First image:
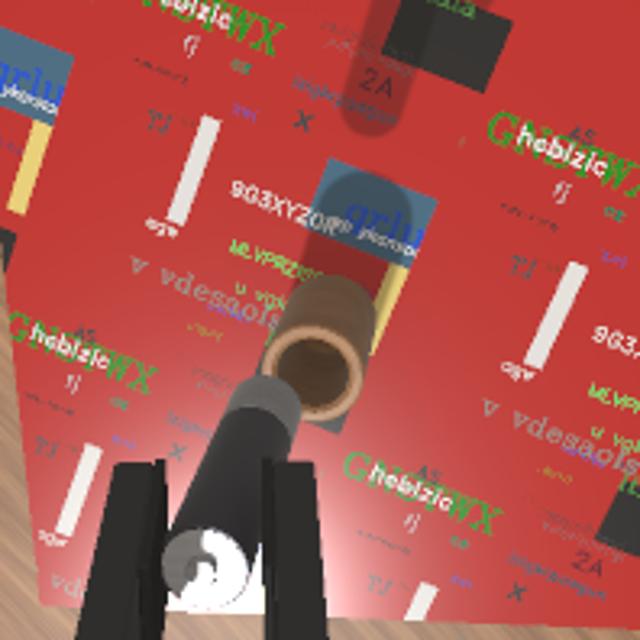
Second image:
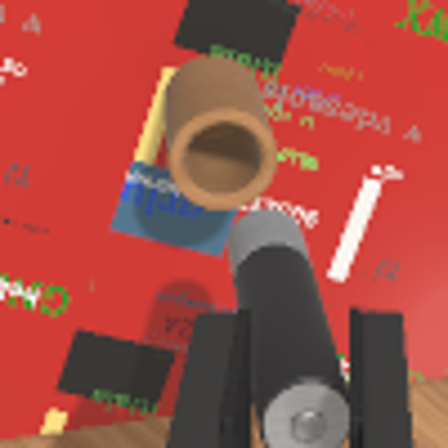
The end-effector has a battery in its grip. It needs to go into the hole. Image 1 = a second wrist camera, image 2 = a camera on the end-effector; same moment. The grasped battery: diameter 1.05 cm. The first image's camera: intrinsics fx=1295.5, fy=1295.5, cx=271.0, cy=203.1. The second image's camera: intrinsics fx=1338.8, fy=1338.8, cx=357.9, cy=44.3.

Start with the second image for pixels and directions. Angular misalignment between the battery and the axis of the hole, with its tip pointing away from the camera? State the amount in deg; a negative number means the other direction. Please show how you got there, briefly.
If it were straight, the battery would be seen about 27° from end-on
It's seen about 27° from end-on
Its back end leans 27 - 27 = 0°
Answer: 0
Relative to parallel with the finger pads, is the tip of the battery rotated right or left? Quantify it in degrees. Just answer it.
left, 9°
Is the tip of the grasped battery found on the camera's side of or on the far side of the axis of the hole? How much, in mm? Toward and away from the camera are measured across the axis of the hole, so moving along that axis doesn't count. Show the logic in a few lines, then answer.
The second image: tip at (265, 241), hole at (223, 161)
The first image: tip at (265, 408), hole at (312, 374)
Let g be the gap along the axis, d the offset away from the second image's camera, and s the offset to the right in the second image
s ≈ 3.4 mm
In the second image it looks 11.9 mm out along the axis: 0.39 g + 0.92 d - 0.02 s = 11.9
In the first image it looks 6.6 mm out along the axis: 0.4 g - 0.83 d + 0.4 s = 6.6
Solving: g = 21.3 mm, d = 4.0 mm
Answer: far side, 4.0 mm
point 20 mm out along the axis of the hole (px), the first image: (294, 427)
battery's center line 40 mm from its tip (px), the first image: (210, 550)
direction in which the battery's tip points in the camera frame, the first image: [0.15, -0.25, 0.96]
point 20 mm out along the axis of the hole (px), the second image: (234, 217)
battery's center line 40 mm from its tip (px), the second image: (302, 402)
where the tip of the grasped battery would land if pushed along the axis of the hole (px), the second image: (250, 179)
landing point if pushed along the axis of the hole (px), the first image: (287, 353)
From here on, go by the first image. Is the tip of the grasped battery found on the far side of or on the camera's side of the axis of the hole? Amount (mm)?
camera's side, 1.8 mm
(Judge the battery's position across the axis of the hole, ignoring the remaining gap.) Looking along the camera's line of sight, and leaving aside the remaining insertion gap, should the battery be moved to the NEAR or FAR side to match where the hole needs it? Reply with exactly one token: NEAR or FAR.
FAR
